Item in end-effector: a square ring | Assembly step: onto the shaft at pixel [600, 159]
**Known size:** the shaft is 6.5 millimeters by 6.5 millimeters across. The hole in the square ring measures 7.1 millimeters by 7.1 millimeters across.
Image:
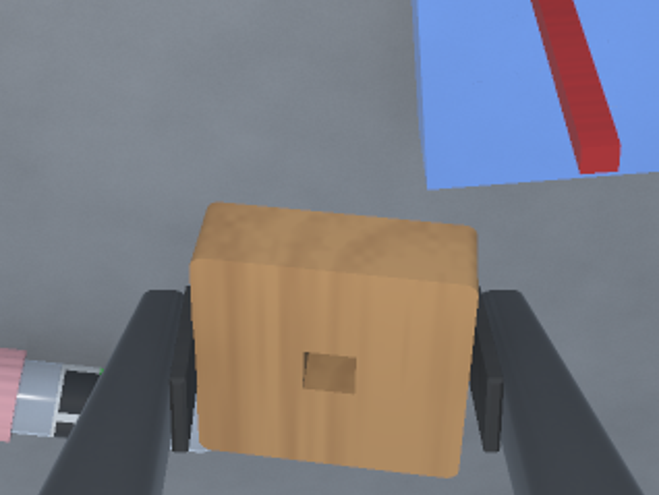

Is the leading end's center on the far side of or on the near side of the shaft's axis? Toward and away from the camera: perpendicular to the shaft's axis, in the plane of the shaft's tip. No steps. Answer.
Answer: Near side
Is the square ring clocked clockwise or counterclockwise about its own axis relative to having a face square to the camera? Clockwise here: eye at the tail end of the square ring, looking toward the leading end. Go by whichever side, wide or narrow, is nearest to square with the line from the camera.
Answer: Counterclockwise
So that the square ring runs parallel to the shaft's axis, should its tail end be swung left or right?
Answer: Right
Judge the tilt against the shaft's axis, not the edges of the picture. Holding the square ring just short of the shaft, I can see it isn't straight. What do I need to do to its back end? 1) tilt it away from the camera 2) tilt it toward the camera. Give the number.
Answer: 1
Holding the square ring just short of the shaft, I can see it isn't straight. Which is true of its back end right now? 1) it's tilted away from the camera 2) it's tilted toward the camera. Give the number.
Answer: 2
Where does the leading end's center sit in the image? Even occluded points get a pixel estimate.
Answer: (337, 310)
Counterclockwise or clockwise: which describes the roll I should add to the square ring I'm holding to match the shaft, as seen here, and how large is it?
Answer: Counterclockwise, 6°.
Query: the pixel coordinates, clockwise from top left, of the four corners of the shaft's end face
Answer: (581, 148), (621, 144), (618, 171), (579, 174)
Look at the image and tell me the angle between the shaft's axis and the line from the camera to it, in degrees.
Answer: 49°
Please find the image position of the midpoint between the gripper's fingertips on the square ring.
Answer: (332, 317)
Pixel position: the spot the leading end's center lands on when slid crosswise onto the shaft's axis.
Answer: (648, 315)
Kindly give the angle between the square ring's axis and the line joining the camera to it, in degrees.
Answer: 47°
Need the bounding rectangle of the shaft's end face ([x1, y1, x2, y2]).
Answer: [579, 144, 621, 174]
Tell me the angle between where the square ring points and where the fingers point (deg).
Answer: 14°
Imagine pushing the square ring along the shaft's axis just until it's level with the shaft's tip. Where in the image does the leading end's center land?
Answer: (330, 154)
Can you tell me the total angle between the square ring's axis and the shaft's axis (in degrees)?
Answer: 11°
